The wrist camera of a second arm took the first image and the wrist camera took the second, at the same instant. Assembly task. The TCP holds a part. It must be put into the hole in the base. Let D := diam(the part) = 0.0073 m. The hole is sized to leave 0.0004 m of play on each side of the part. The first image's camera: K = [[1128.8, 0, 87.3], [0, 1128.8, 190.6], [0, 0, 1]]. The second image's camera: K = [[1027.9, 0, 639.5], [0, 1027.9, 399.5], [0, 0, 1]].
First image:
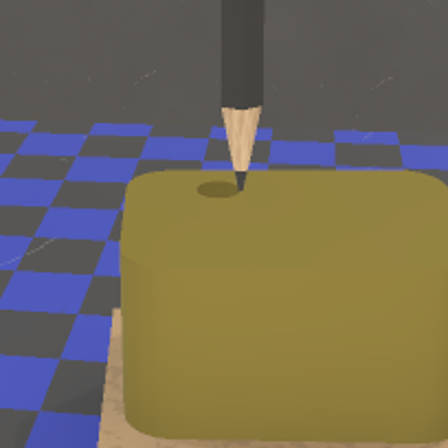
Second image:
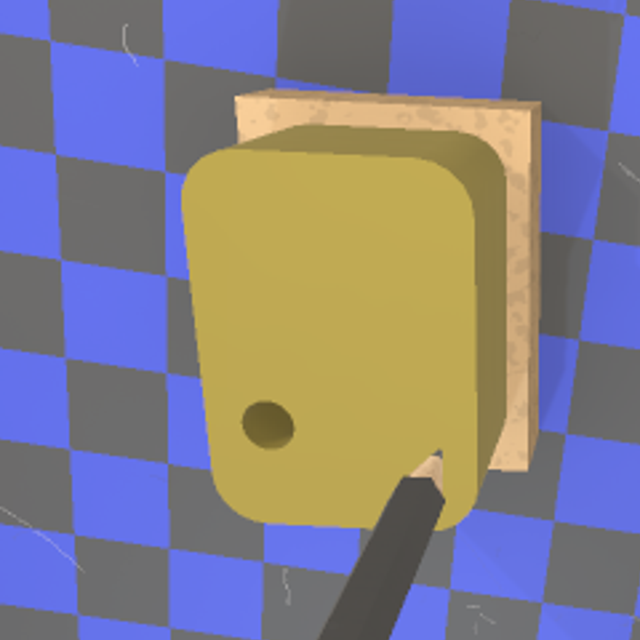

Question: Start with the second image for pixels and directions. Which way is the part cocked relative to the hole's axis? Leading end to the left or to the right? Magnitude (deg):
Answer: 0°
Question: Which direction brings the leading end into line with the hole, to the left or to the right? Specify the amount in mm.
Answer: Left, 29.1 mm
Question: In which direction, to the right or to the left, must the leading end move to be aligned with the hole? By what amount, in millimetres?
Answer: Left, 29.1 mm
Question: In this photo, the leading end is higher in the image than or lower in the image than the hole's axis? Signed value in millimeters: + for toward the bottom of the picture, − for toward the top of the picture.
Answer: -1.2
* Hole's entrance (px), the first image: (218, 189)
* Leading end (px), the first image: (240, 190)
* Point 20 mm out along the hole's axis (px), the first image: (219, 86)
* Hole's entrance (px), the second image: (268, 425)
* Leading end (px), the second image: (439, 451)
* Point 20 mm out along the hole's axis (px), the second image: (215, 481)
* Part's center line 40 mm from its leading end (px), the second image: (366, 609)
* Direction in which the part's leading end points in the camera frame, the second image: [0.01, -0.37, 0.93]
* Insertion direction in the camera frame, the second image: [0.02, -0.36, 0.93]
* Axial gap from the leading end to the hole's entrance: 12.1 mm
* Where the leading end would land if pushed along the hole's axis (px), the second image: (455, 419)
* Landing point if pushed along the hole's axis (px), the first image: (239, 259)
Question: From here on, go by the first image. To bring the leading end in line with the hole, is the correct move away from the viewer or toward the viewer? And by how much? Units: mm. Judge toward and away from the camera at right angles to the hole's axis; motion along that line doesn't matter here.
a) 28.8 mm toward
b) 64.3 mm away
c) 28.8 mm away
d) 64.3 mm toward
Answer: c
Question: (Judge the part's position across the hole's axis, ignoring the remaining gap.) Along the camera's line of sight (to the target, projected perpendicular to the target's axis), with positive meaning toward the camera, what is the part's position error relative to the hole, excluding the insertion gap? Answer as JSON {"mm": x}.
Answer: {"mm": 28.8}
